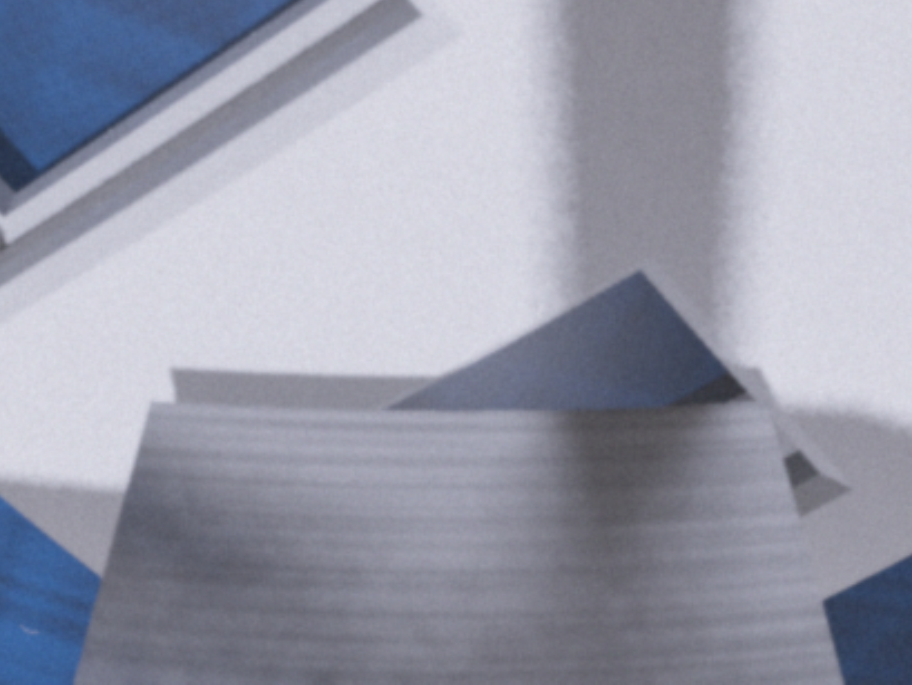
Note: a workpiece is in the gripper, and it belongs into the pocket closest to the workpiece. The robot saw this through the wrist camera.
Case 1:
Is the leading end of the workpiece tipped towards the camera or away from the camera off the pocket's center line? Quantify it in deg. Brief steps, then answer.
If it were straight, the workpiece would be seen about 49° from end-on
It's seen about 49° from end-on
Its back end leans 49 - 49 = 0°
Answer: 0 degrees
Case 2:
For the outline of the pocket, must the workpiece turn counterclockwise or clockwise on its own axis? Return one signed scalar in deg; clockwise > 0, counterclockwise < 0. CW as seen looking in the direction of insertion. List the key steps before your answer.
Across its leading end, its midline runs from (187, 514) to (730, 514)
Matched to the pocket, that would run from (254, 611) to (695, 405)
So it's rolled about 36° clockwise
Answer: -36
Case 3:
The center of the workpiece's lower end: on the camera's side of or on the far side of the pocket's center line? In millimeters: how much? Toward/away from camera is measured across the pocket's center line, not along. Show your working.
Leading end at (458, 523), pocket at (496, 521)
Gap along the axis ≈ 4.3 mm
Pushed straight in, it lands at (458, 487)
Its miss has a component of 34.4 px towards the camera
Scale that way ≈ 7.33 px/mm
Offset = 34.4 / 7.33 = 4.7 mm
Answer: camera's side, 4.7 mm
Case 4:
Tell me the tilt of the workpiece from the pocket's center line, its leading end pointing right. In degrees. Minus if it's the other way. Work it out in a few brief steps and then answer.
Leading end at (458, 523)
10 mm back along its center line: (458, 614)
If it were straight, that would be at (458, 614)
The difference has a component of 0.0 px right
At about 12.81 px/mm, that's 0.0 / 12.81 = 0.0 mm
Its back end leans asin(0.0 / 10) = 0° that way
Answer: 0
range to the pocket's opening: 12.1 cm
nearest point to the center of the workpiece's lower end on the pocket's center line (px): (497, 557)
